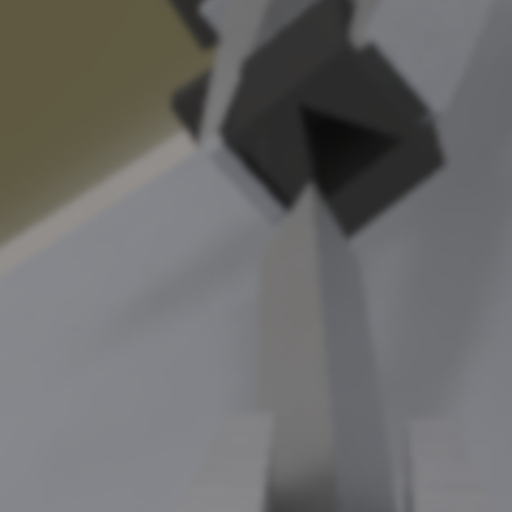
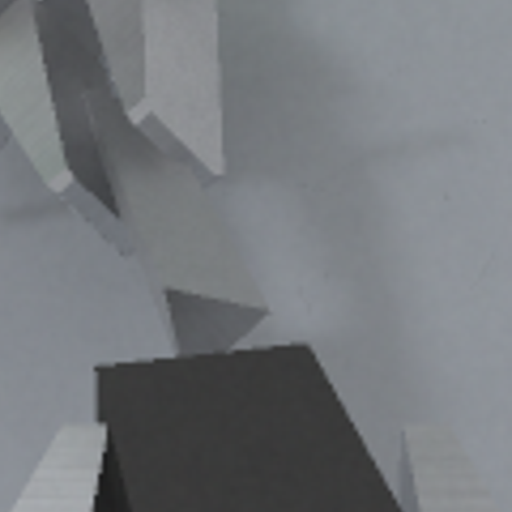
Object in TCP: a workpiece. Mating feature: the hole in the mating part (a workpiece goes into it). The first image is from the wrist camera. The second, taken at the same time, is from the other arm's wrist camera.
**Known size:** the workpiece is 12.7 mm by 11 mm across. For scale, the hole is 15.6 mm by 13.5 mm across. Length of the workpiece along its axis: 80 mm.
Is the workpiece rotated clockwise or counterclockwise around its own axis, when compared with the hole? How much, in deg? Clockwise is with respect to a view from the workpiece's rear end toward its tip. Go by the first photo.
41° clockwise

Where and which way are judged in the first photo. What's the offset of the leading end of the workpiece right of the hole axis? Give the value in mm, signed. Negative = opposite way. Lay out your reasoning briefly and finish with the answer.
Tip at (309, 237), hole at (340, 150)
Gap along the axis ≈ 23.8 mm
Pushed straight in, it lands at (307, 166)
Its miss has a component of 34.4 px left
Scale that way ≈ 7.28 px/mm
Offset = 34.4 / 7.28 = 4.7 mm
Answer: -4.7

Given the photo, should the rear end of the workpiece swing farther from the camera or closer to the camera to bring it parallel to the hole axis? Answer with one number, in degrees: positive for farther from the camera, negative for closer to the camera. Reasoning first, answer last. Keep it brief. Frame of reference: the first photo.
Tip at (309, 237)
50 mm back along its center line: (328, 476)
If it were straight, that would be at (318, 466)
The difference has a component of 10.9 px farther from the camera
At about 9.69 px/mm, that's 10.9 / 9.69 = 1.1 mm
Its rear end leans asin(1.1 / 50) = 1° that way, so its tip points closer to the camera
Answer: -1

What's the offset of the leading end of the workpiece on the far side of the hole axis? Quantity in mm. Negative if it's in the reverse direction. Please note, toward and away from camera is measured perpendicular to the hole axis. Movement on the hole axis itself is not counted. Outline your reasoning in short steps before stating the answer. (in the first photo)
The first photo: tip at (309, 237), hole at (340, 150)
The second photo: tip at (207, 329), hole at (204, 459)
Let g be the gap along the axis, d the offset away from the first photo's camera, and s the offset to the right in the first photo
s ≈ -4.7 mm
In the first photo it looks 10.1 mm out along the axis: 0.35 g + 0.94 d + 0.03 s = 10.1
In the second photo it looks 13.0 mm out along the axis: 0.56 g - 0.78 d - 0.28 s = 13.0
Solving: g = 23.7 mm, d = 2.1 mm
Answer: 2.1

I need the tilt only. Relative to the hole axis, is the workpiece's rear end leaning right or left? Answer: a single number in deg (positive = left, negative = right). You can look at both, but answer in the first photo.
-1

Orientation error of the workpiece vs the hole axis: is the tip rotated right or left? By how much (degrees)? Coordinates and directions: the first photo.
1° left

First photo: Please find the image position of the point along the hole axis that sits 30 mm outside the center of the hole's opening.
(349, 239)

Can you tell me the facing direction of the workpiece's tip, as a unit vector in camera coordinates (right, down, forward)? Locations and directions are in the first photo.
[-0.05, -0.35, 0.93]

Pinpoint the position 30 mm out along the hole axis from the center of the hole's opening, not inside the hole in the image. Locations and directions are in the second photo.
(154, 318)

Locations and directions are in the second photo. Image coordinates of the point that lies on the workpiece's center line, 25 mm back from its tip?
(169, 244)

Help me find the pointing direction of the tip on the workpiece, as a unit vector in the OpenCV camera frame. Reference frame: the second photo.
[0.22, 0.29, -0.93]

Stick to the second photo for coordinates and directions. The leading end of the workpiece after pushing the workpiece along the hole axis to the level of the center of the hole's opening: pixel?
(256, 442)

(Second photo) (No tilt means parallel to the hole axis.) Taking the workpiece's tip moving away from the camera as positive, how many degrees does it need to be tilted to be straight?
2°
